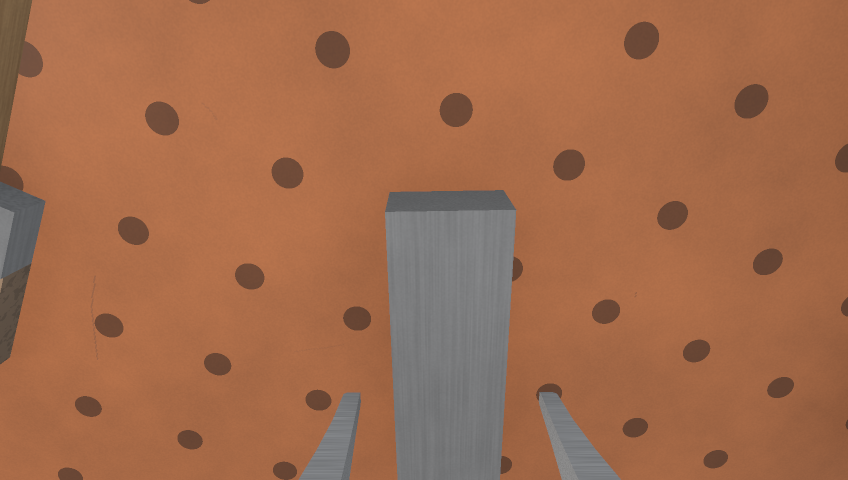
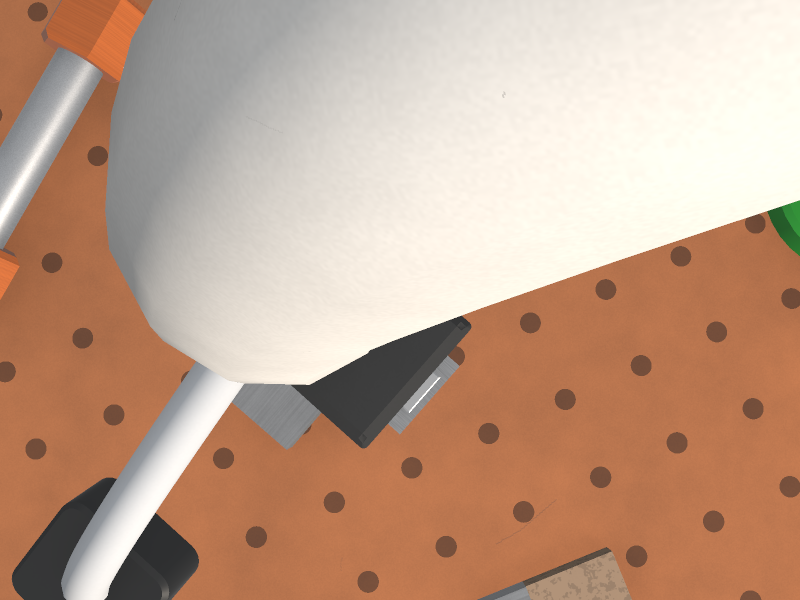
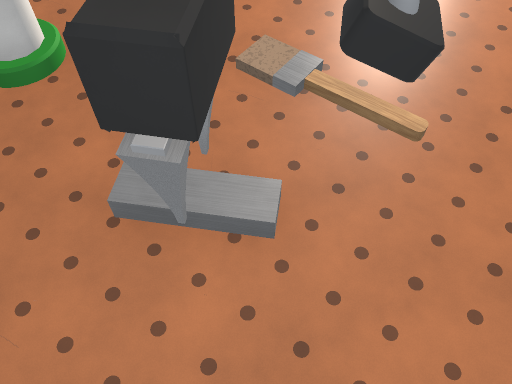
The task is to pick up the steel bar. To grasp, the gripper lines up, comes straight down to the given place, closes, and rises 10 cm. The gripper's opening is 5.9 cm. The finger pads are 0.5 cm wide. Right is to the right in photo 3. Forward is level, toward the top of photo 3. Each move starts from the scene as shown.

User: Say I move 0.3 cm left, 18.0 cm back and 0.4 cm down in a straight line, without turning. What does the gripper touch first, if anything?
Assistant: The dumbbell

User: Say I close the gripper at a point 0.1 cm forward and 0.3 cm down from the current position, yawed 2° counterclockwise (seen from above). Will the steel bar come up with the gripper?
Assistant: No.

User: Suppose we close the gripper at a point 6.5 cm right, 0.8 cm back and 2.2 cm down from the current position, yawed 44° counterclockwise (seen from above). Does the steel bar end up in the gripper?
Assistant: No.
